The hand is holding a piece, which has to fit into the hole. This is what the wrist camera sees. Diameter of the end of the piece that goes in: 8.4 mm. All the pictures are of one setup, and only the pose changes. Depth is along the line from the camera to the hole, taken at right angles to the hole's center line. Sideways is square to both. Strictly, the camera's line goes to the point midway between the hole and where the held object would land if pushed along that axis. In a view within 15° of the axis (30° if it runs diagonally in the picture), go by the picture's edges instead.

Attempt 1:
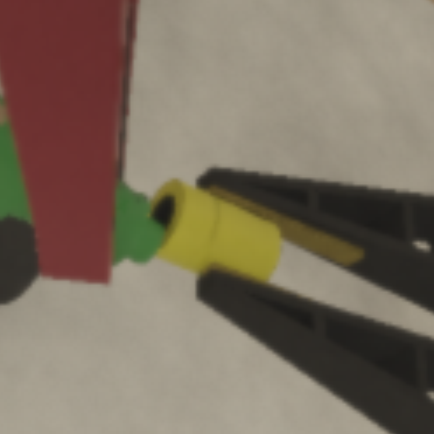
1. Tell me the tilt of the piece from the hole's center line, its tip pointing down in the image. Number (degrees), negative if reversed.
+6
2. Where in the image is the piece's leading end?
(150, 245)
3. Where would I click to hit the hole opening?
(161, 216)

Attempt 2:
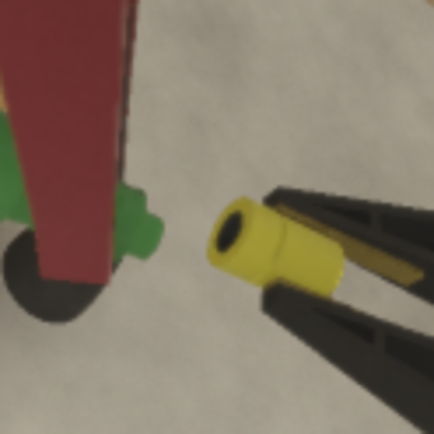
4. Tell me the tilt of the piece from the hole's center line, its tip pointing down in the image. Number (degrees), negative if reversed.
0
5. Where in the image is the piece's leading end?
(151, 239)
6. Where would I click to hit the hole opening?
(229, 232)

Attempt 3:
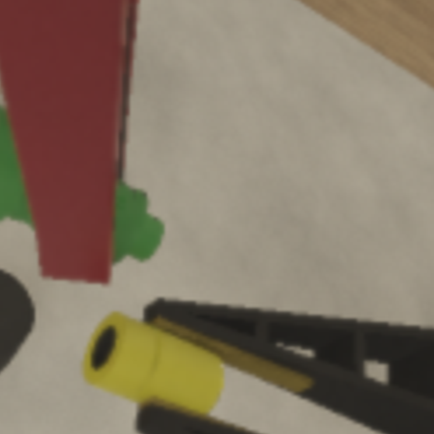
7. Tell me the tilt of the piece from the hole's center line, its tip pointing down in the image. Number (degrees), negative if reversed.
0
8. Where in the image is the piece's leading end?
(151, 241)
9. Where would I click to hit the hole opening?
(103, 348)

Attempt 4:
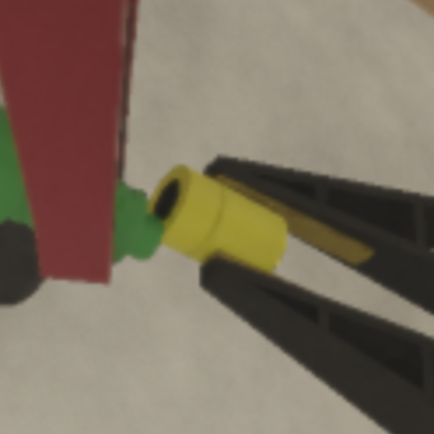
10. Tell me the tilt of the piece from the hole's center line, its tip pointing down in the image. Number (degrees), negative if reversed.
0
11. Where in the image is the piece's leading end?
(151, 240)
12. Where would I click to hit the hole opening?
(166, 201)

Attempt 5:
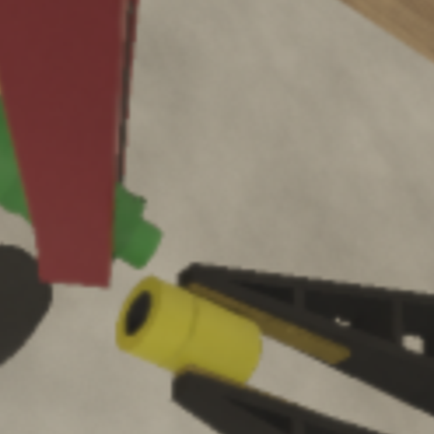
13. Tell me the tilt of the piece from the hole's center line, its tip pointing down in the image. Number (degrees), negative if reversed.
+6
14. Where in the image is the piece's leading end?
(150, 250)
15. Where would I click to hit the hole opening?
(137, 313)

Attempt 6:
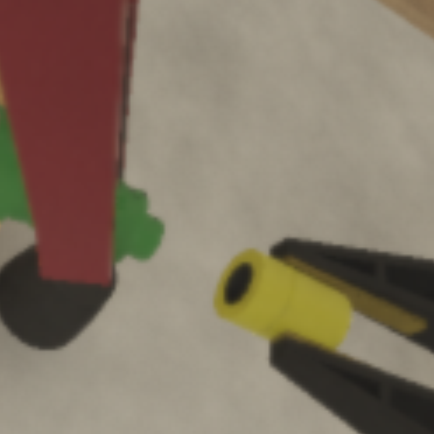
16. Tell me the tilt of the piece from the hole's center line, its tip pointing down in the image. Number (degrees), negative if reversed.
0
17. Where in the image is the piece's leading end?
(151, 240)
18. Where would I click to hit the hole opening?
(237, 283)

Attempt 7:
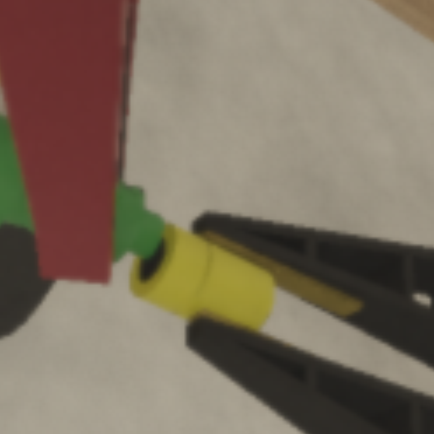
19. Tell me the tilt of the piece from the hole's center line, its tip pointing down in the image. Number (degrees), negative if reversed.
-3
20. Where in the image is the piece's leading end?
(152, 237)
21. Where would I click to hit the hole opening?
(152, 259)

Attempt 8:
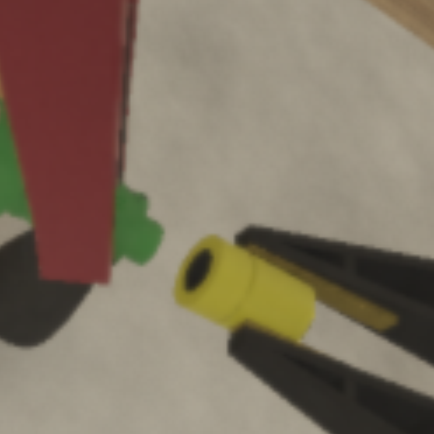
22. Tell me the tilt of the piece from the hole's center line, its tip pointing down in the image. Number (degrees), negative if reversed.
+2
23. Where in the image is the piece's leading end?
(150, 245)
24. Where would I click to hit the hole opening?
(197, 270)
